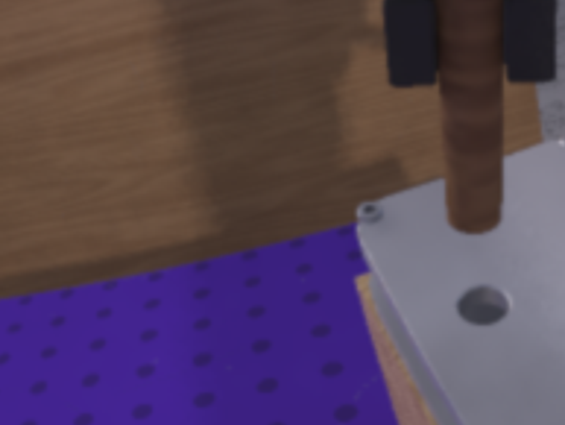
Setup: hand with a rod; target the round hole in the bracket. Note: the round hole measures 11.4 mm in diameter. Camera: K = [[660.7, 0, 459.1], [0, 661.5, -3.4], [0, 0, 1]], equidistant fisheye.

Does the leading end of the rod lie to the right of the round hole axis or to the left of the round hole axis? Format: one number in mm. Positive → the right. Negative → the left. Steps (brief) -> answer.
Tip at (474, 215), round hole at (483, 304)
Gap along the axis ≈ 26.9 mm
Pushed straight in, it lands at (479, 302)
Its miss has a component of 3.5 px to the left
Scale that way ≈ 4.51 px/mm
Offset = 3.5 / 4.51 = 0.8 mm
=> -0.8
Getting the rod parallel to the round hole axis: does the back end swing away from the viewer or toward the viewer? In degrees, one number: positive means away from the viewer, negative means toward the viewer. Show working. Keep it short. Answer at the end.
Tip at (474, 215)
30 mm back along its center line: (471, 87)
If it were straight, that would be at (466, 86)
The difference has a component of 1.4 px toward the viewer
At about 2.97 px/mm, that's 1.4 / 2.97 = 0.5 mm
Its back end leans asin(0.5 / 30) = 1° that way, so its tip points away from the viewer
=> 1
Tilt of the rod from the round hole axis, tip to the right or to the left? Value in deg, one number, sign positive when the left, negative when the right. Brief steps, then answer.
Tip at (474, 215)
30 mm back along its center line: (471, 87)
If it were straight, that would be at (466, 86)
The difference has a component of 5.5 px to the right
At about 5.78 px/mm, that's 5.5 / 5.78 = 1.0 mm
Its back end leans asin(1.0 / 30) = 2° that way, so its tip points to the left
=> 2
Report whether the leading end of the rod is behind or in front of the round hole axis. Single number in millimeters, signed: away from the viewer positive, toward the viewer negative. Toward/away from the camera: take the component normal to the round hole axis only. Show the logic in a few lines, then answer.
Tip at (474, 215), round hole at (483, 304)
Gap along the axis ≈ 26.9 mm
Pushed straight in, it lands at (479, 302)
Its miss has a component of 2.7 px away from the viewer
Scale that way ≈ 3.32 px/mm
Offset = 2.7 / 3.32 = 0.8 mm
=> 0.8
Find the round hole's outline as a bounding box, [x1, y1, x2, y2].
[458, 286, 509, 323]
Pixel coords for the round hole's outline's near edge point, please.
(484, 324)
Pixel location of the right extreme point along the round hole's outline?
(509, 302)
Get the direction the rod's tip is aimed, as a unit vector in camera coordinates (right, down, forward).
[0.03, 0.91, 0.41]
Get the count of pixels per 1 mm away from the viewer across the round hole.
3.3
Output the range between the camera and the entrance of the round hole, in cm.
15.2 cm
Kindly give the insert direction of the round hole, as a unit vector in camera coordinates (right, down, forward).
[0.06, 0.92, 0.39]
